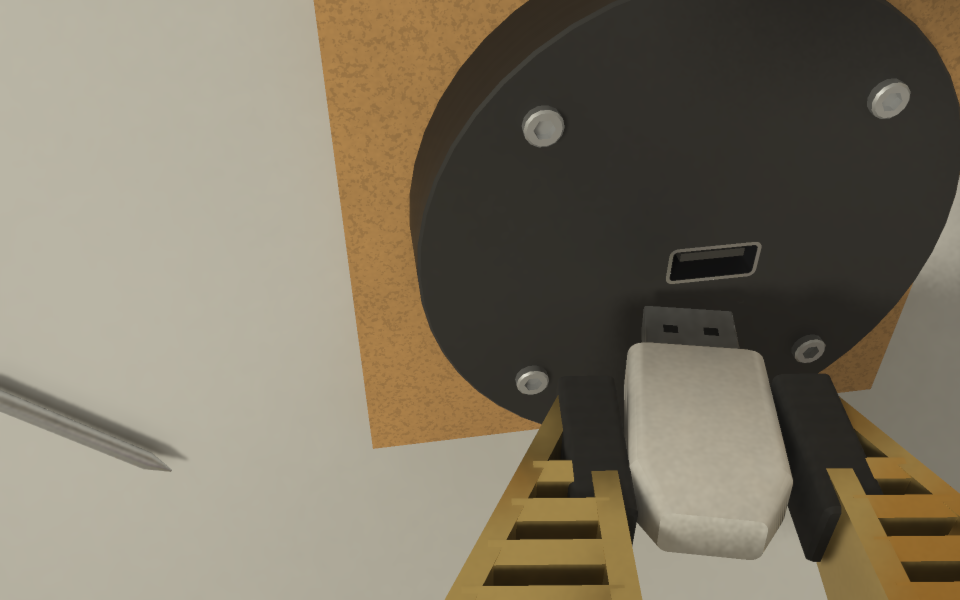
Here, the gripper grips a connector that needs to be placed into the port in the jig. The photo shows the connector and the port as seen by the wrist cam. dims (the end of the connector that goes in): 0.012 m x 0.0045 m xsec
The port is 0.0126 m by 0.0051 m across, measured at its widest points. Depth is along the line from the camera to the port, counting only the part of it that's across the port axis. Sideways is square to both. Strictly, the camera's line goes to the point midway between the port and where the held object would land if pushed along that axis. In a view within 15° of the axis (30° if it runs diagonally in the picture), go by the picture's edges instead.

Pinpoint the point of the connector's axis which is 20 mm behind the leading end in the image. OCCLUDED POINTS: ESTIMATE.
(696, 411)
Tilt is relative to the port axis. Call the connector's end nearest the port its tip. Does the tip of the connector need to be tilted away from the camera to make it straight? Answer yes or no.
no
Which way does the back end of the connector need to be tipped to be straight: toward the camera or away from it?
The back end needs to be tipped away from the camera.
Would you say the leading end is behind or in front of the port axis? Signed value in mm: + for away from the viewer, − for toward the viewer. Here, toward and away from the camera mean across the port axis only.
+0.3
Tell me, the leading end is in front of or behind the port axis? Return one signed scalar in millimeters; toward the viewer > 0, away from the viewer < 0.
-0.3
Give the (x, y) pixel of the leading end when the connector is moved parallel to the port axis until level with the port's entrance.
(668, 288)
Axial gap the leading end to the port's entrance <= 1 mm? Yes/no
No
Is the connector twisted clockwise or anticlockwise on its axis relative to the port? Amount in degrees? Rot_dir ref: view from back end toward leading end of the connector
0.0 degrees
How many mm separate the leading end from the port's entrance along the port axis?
7.5 mm
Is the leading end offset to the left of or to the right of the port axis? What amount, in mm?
7.3 mm left
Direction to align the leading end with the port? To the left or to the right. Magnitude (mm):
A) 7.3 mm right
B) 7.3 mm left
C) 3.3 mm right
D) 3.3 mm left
A
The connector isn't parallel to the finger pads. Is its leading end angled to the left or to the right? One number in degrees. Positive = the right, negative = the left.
+8.3
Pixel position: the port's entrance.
(713, 262)
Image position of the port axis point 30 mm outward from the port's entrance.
(805, 414)
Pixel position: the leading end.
(686, 321)
